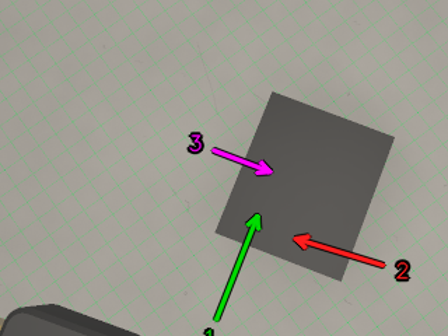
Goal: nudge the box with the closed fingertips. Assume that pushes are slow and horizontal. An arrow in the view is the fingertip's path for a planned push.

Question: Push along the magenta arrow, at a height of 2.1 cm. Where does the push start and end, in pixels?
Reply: From (214, 150) to (269, 171)

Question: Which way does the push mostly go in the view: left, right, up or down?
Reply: right

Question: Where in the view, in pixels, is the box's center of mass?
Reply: (306, 187)

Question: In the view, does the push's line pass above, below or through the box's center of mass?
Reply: Through it

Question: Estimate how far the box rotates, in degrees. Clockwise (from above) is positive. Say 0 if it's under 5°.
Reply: 0
